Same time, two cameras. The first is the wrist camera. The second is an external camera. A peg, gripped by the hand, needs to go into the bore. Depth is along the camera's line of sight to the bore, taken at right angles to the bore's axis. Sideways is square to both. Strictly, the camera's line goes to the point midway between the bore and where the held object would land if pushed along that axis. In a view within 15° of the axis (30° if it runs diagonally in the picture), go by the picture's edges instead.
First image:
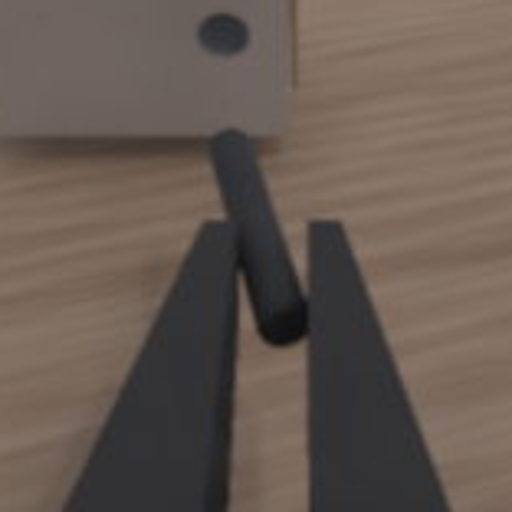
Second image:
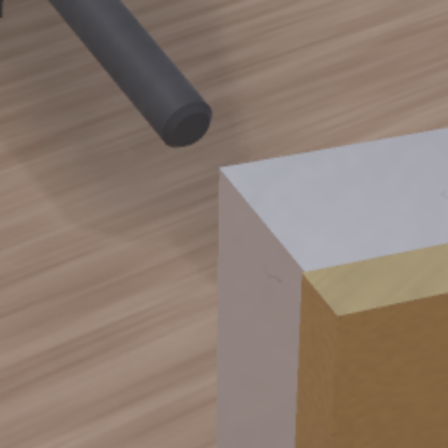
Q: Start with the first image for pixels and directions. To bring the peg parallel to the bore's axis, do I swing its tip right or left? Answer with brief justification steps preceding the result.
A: Tip at [229, 146]
30 mm back along its center line: [263, 256]
If it were straight, that would be at [219, 311]
The difference has a component of 39.7 px right
At about 8.67 px/mm, that's 39.7 / 8.67 = 4.6 mm
Its rear end leans asin(4.6 / 30) = 9° that way, so its tip points left
Answer: Right
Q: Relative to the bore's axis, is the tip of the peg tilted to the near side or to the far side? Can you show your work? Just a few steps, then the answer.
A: Tip at [229, 146]
30 mm back along its center line: [263, 256]
If it were straight, that would be at [219, 311]
The difference has a component of 48.2 px to the near side
At about 6.03 px/mm, that's 48.2 / 6.03 = 8.0 mm
Its rear end leans asin(8.0 / 30) = 15° that way, so its tip points to the far side
Answer: Far side
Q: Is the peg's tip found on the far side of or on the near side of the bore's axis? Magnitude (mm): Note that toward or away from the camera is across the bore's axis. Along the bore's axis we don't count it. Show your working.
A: The first image: tip at [229, 146], bore at [223, 35]
The second image: tip at [191, 129], bore at [316, 258]
Let g be the gap along the axis, d the offset away from the first image's camera, and s the offset to the right in the first image
s ≈ 1.9 mm
In the first image it looks 14.6 mm out along the axis: 0.58 g + 0.82 d - 0.01 s = 14.6
In the second image it looks 18.0 mm out along the axis: 0.65 g - 0.66 d + 0.38 s = 18.0
Solving: g = 26.0 mm, d = -0.6 mm
Answer: 0.6 mm to the near side
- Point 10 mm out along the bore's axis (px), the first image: [220, 76]
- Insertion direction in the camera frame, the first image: [0.00, -0.67, 0.74]
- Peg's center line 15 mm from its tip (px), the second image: [115, 37]
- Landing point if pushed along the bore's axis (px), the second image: [297, 258]
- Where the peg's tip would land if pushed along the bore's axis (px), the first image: [236, 33]
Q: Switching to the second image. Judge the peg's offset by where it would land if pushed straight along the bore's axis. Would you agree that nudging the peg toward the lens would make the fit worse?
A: Yes
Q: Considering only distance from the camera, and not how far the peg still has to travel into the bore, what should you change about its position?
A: Move it farther from the camera
